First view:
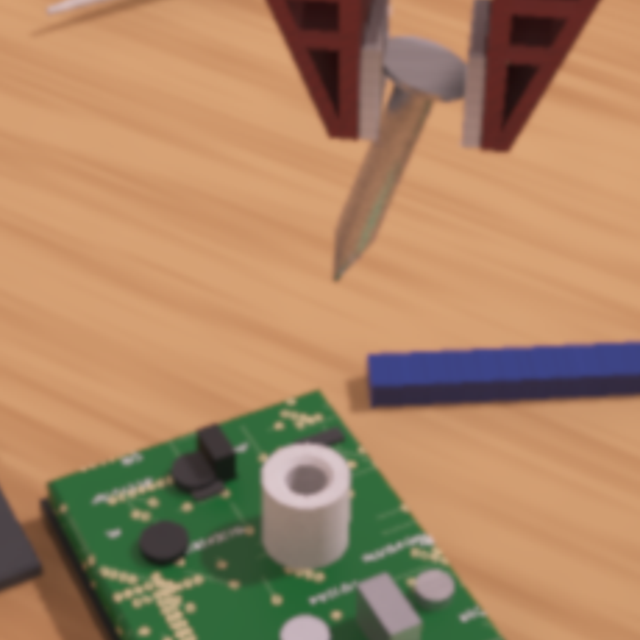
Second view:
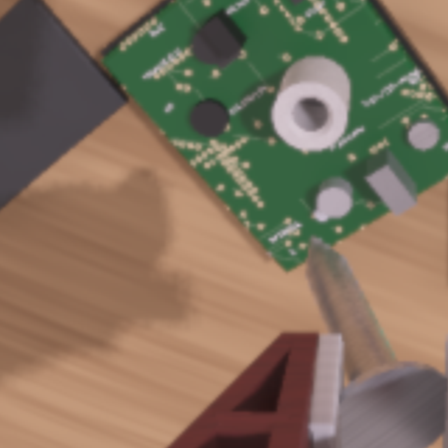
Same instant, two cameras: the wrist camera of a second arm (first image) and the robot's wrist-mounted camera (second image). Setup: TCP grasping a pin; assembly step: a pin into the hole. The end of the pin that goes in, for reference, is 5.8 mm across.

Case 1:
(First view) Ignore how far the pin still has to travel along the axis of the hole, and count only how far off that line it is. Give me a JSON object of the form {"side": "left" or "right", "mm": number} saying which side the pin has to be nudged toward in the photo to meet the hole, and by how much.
{"side": "left", "mm": 3.7}
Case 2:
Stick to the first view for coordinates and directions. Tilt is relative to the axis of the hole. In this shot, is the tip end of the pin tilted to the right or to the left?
It's tilted to the left.
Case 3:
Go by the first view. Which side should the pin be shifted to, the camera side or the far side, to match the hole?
The far side, 1.4 mm.
